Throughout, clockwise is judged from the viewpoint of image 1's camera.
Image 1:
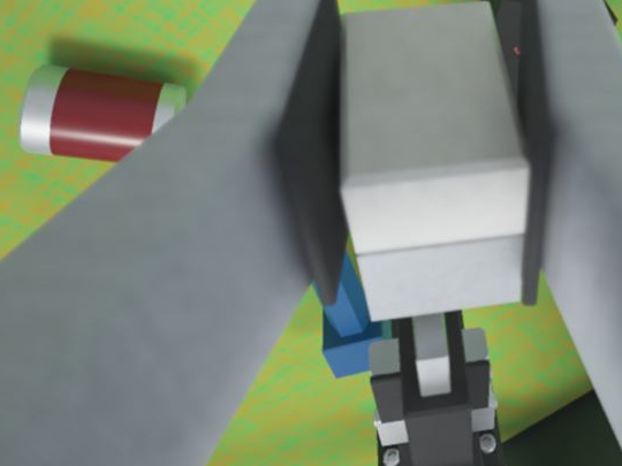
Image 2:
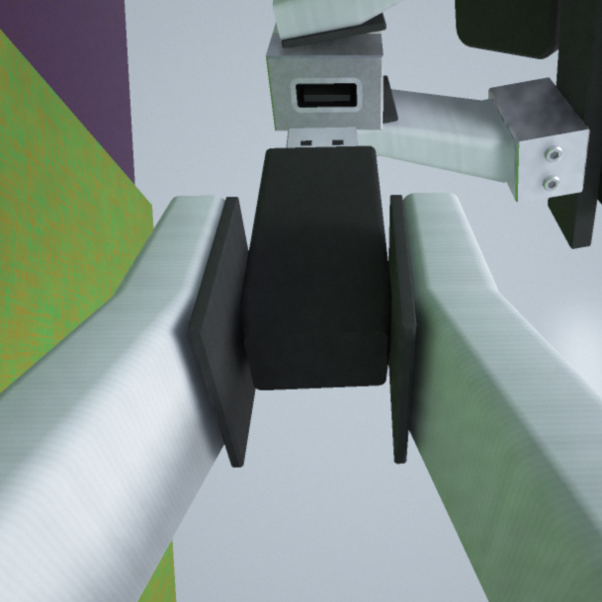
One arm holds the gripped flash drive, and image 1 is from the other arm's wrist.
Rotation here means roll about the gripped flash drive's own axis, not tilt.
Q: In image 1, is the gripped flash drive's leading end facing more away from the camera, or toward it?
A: Toward
